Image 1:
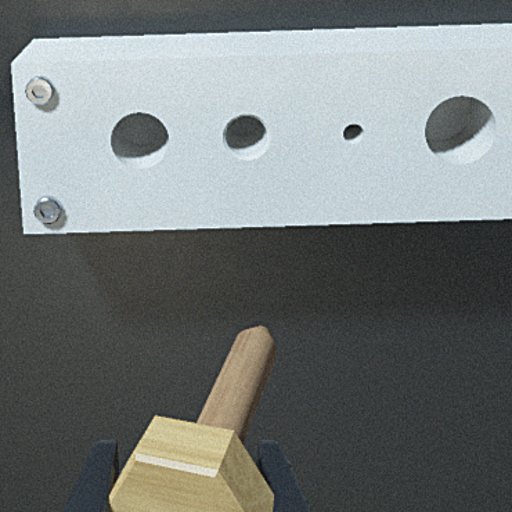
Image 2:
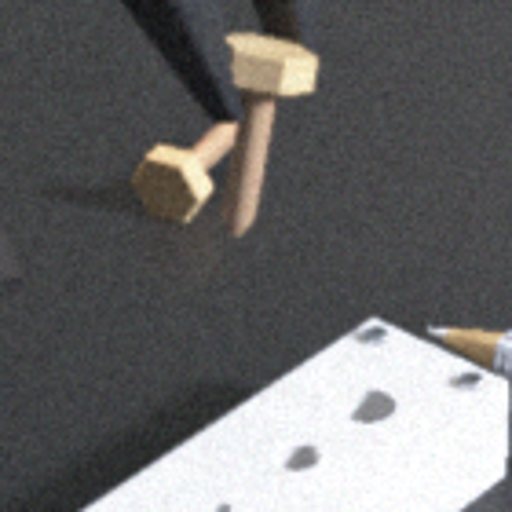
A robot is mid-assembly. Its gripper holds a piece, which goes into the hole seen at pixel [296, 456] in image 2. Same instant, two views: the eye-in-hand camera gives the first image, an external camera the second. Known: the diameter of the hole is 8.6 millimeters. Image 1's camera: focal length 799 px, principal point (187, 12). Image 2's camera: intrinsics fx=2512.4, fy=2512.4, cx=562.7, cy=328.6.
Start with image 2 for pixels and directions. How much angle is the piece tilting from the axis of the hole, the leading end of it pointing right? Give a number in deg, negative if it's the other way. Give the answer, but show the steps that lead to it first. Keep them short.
Leading end at (234, 233)
30 mm back along its center line: (261, 81)
If it were straight, that would be at (229, 95)
The difference has a component of 31.8 px right
At about 5.43 px/mm, that's 31.8 / 5.43 = 5.9 mm
Its tail end leans asin(5.9 / 30) = 11° that way, so its leading end points left
Final answer: -11

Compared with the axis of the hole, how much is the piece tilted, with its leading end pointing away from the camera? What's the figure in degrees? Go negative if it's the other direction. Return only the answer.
-16

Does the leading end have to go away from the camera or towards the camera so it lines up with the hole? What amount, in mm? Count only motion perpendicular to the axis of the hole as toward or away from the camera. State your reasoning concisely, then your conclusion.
Image 2: leading end at (234, 233), hole at (296, 456)
Image 1: leading end at (261, 333), hole at (246, 137)
Let g be the gap along the axis, d the offset away from image 2's camera, and s the offset to the right in image 2
s ≈ -10.7 mm
In image 2 it looks 42.6 mm out along the axis: 0.79 g + 0.61 d + 0.01 s = 42.6
In image 1 it looks -4.4 mm across the axis (right is positive): -0.85 d - 0.53 s = -4.4
Solving: g = 44.9 mm, d = 11.8 mm
Final answer: towards, 11.8 mm
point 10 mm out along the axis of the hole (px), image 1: (250, 154)
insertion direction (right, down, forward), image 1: [0.00, -0.17, 0.99]
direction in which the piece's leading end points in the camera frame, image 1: [0.33, -0.21, 0.92]
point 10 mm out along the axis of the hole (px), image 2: (295, 415)
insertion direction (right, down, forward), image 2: [-0.04, 0.82, 0.57]
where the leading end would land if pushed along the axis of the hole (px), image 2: (241, 422)
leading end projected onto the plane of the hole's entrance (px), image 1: (241, 211)
